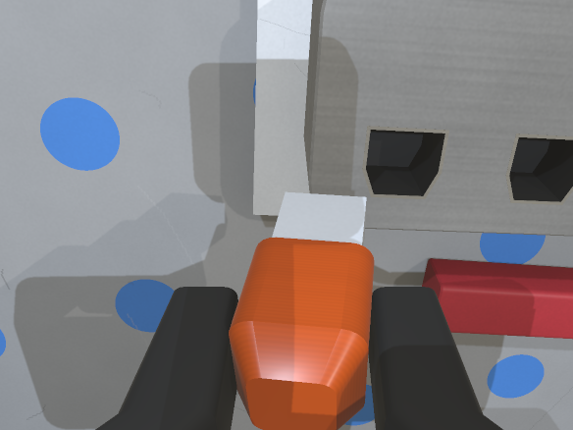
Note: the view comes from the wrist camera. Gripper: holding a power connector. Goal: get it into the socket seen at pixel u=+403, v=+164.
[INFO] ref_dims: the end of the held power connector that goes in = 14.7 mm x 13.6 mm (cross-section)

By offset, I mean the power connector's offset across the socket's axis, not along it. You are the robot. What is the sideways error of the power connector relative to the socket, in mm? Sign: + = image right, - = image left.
-17.6 mm
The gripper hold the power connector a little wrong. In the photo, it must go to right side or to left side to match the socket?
Right side
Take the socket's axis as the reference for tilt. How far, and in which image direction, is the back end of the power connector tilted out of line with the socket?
13° to the left
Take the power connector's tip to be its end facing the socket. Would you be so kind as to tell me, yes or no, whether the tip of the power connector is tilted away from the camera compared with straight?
No
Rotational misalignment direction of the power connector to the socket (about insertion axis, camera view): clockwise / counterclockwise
counterclockwise
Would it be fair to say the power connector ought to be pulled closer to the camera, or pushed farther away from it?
pulled
